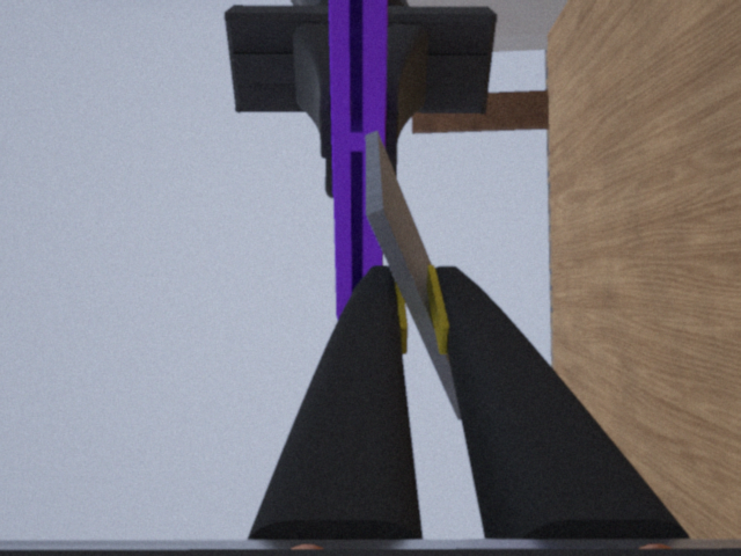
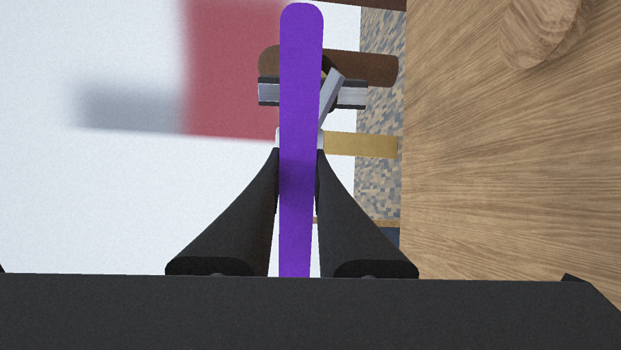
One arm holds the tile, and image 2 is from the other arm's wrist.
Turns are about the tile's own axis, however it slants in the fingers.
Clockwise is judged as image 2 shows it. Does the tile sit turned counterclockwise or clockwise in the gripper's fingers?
clockwise

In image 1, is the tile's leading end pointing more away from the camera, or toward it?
away

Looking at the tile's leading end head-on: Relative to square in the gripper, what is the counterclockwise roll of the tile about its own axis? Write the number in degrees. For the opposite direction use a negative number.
-23

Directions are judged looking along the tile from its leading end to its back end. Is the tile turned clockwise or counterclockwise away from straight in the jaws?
clockwise

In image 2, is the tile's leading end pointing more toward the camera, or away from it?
toward
